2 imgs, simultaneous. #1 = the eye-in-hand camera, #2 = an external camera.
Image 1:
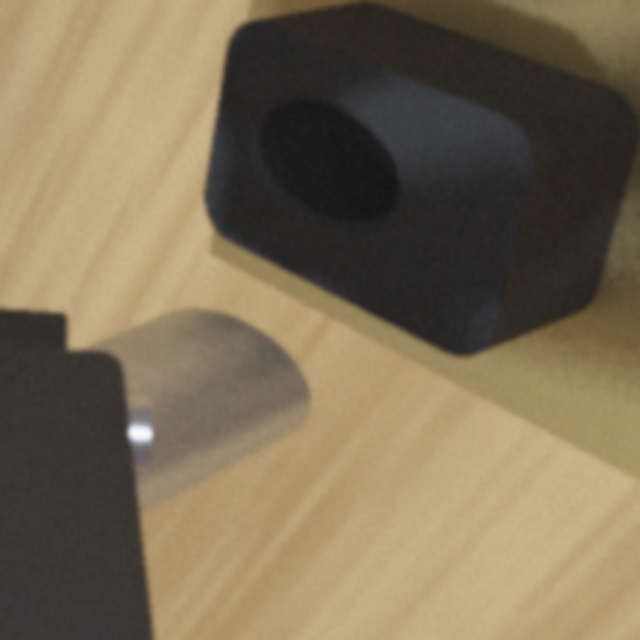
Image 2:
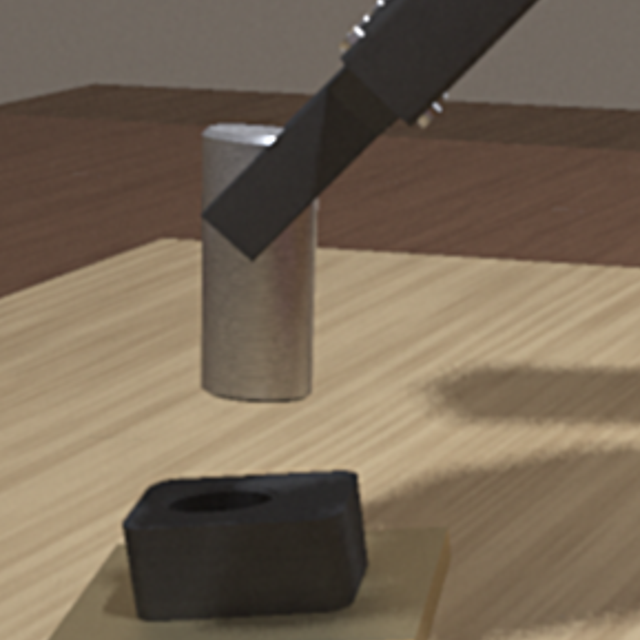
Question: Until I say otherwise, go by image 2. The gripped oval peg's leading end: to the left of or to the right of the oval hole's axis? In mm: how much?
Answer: right, 9.7 mm
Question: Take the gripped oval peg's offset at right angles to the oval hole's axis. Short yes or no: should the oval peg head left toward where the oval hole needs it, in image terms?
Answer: Yes
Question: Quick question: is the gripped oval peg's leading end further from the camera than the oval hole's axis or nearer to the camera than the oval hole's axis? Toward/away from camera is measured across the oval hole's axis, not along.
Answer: nearer
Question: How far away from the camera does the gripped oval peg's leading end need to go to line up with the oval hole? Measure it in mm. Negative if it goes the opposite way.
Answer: 16.4
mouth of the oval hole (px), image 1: [320, 163]
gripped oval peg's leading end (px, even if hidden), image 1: [232, 370]
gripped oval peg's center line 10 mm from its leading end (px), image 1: [175, 397]
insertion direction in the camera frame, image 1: [0.77, -0.22, 0.60]
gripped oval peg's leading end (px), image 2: [256, 394]
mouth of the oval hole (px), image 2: [219, 498]
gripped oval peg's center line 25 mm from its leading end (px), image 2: [258, 268]
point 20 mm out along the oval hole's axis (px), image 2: [206, 405]
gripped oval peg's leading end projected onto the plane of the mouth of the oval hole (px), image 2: [273, 519]
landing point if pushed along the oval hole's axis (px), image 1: [390, 313]
